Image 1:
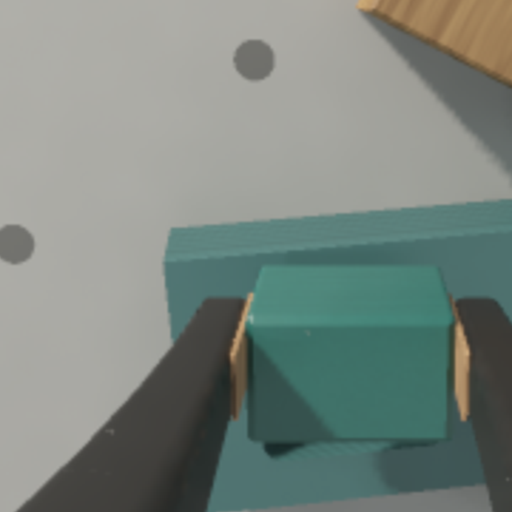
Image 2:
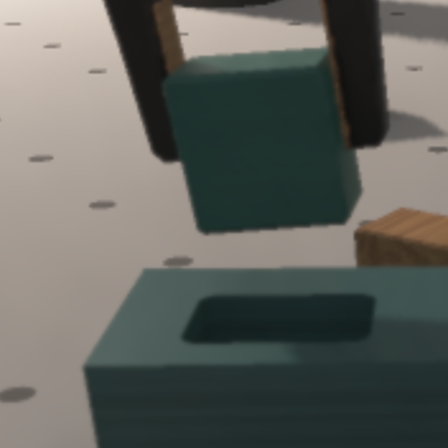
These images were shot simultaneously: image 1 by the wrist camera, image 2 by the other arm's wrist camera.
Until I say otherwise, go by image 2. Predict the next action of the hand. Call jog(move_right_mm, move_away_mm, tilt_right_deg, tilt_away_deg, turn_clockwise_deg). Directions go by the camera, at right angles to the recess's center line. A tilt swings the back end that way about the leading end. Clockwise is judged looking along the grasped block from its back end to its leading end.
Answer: jog(-1.7, -14.8, 6, -1, -4)
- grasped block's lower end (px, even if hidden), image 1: (350, 319)
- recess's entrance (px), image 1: (353, 391)
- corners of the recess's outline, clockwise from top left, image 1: (252, 337), (444, 319), (450, 443), (264, 463)
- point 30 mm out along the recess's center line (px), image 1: (378, 472)
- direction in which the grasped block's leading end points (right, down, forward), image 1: [-0.01, -0.26, 0.97]
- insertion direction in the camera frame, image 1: [-0.12, -0.25, 0.96]
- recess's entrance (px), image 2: (282, 317)
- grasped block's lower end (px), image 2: (283, 215)
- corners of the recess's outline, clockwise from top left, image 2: (201, 295), (377, 293), (369, 341), (176, 344)
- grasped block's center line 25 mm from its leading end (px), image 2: (252, 63)
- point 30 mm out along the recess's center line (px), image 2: (264, 132)
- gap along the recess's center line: 12.0 mm
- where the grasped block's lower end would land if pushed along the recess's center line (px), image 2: (290, 283)
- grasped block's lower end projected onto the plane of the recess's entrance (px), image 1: (342, 297)
